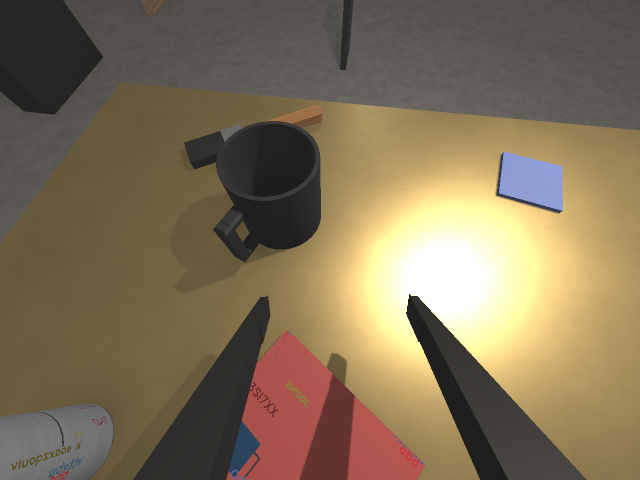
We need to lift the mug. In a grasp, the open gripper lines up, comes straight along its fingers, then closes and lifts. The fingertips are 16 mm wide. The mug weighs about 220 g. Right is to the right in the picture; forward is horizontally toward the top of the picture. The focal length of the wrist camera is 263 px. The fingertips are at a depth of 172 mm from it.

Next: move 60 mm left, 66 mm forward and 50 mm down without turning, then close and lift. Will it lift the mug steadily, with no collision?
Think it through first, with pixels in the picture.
Open fingertips: [221, 245] and [317, 244]
Their height above the table: 21 mm
Way in: clear.
The fingers overlap it by 27 mm from their tips.
Width at the pads: 17 mm
Once gripped, the pads press on it head-on.
Weight: about 220 g
Center of mass: [274, 199]
The pads can hold that.
Answer: Yes

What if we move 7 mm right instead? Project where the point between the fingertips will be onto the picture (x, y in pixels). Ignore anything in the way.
[349, 304]

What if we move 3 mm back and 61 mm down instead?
[334, 323]

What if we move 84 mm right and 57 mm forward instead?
[448, 227]

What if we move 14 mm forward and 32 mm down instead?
[335, 296]
